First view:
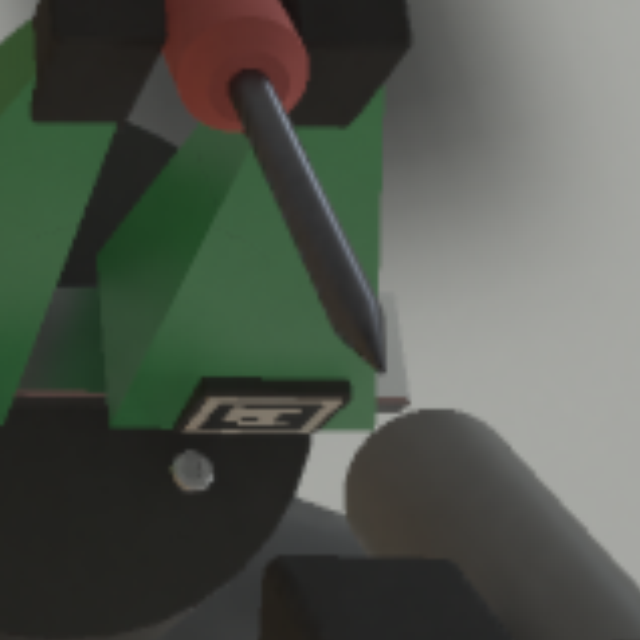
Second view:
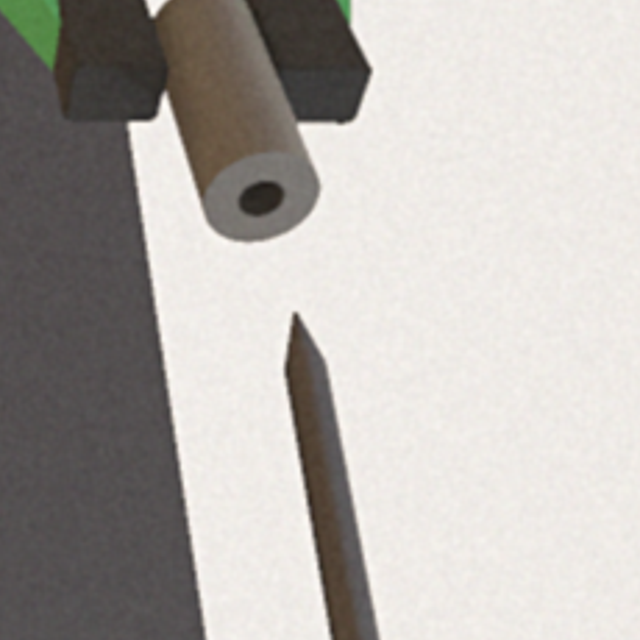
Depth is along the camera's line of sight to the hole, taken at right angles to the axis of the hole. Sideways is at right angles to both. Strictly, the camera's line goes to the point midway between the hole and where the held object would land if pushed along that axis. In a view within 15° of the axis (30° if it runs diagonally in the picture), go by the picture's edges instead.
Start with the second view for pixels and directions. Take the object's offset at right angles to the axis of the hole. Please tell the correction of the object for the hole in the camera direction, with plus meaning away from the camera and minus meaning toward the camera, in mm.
-2.7 mm

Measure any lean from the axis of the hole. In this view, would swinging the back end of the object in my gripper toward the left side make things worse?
Yes

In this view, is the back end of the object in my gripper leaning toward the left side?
Yes

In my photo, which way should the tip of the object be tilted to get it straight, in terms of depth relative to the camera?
Away from the camera
